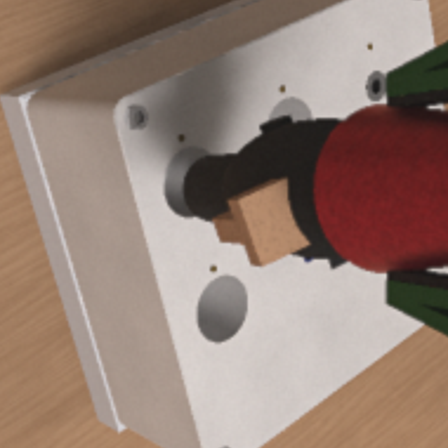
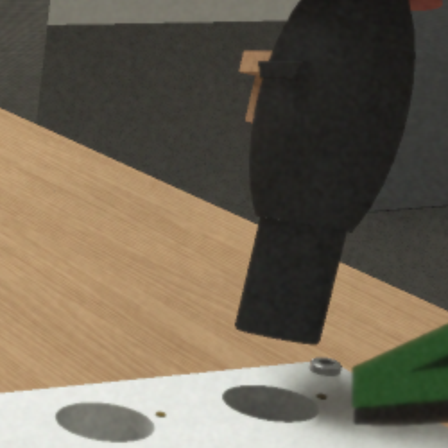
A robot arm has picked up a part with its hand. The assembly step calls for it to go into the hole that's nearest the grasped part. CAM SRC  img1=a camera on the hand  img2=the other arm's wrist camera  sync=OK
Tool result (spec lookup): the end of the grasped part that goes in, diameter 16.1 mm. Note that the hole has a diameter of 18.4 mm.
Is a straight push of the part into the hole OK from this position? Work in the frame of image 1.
Not yet. Tilt the part's tail end 4.7° down in the image and 15.1° away from the camera, pivoting on its tip. Shift the part 4.0 mm away from the camera. Then guide it straight in.
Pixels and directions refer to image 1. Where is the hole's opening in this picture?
[191, 182]
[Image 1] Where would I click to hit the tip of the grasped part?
[211, 188]
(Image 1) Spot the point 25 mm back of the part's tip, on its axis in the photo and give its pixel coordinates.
[267, 188]
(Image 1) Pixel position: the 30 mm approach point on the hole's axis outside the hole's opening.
[279, 197]
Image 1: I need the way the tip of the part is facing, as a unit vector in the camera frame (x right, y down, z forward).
[-0.32, 0.00, 0.95]
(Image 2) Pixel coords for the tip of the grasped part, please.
[276, 336]
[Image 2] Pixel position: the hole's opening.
[270, 403]
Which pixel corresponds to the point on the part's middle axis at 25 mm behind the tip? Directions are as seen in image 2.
[307, 206]
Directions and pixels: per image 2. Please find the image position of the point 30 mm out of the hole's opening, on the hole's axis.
[300, 253]
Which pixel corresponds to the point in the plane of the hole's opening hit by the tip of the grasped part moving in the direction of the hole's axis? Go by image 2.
[264, 394]
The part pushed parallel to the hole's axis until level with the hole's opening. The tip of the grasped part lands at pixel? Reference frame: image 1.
[179, 182]
